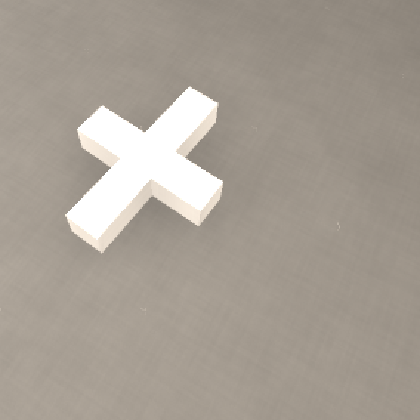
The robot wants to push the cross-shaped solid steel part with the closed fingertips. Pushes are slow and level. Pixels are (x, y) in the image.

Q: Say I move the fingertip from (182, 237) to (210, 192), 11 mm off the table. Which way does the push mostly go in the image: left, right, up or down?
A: up

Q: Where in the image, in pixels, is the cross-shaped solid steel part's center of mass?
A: (148, 164)

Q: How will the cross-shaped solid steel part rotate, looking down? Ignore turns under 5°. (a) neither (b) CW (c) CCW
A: c
